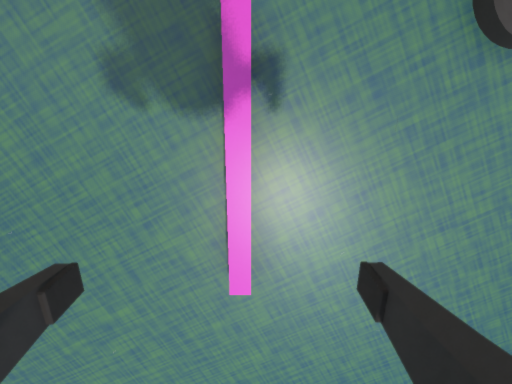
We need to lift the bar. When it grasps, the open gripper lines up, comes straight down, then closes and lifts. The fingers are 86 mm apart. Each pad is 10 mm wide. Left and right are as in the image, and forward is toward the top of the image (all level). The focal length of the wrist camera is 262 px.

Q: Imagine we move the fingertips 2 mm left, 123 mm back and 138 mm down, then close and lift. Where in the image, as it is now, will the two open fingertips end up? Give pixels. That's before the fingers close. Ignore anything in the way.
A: [196, 297] and [285, 296]

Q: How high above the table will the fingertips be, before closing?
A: 13 mm

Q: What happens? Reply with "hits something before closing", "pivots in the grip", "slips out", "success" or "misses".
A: misses
